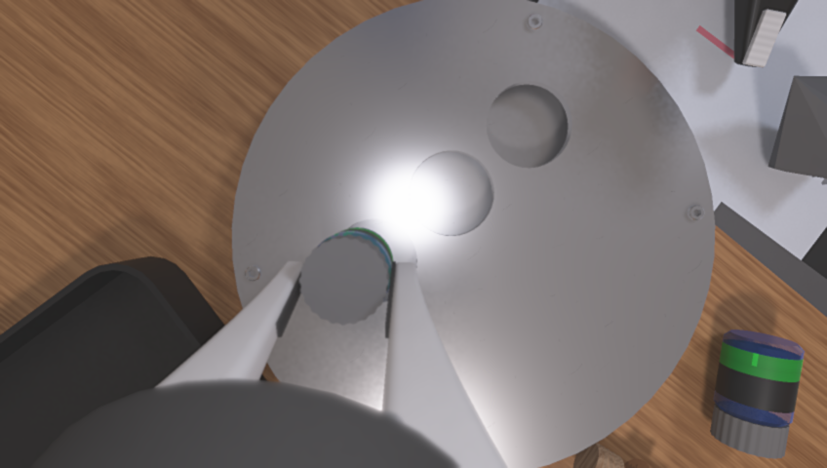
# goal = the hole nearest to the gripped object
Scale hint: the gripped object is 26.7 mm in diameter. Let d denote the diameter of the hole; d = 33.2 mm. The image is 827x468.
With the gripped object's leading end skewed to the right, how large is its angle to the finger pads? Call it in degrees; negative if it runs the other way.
-1
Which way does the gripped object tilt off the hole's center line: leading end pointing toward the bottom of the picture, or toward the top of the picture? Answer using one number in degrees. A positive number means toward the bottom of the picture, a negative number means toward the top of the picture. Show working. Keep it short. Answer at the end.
Leading end at (358, 262)
30 mm back along its center line: (349, 274)
If it were straight, that would be at (348, 273)
The difference has a component of 1.0 px toward the bottom of the picture
At about 3.15 px/mm, that's 1.0 / 3.15 = 0.3 mm
Its rear end leans asin(0.3 / 30) = 1° that way, so its leading end points toward the top of the picture
Answer: -1
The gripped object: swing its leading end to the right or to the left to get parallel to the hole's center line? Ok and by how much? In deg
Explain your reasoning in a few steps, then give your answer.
Leading end at (358, 262)
30 mm back along its center line: (349, 274)
If it were straight, that would be at (348, 273)
The difference has a component of 1.4 px to the right
At about 3.17 px/mm, that's 1.4 / 3.17 = 0.4 mm
Its rear end leans asin(0.4 / 30) = 1° that way, so its leading end points to the left
Answer: 1° right
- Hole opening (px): (374, 261)
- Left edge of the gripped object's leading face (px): (328, 262)
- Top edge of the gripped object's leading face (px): (358, 232)
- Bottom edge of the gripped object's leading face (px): (358, 291)
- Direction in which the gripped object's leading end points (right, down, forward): [-0.02, -0.07, 1.00]
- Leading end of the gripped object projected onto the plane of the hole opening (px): (360, 260)
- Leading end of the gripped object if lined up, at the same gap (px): (373, 263)
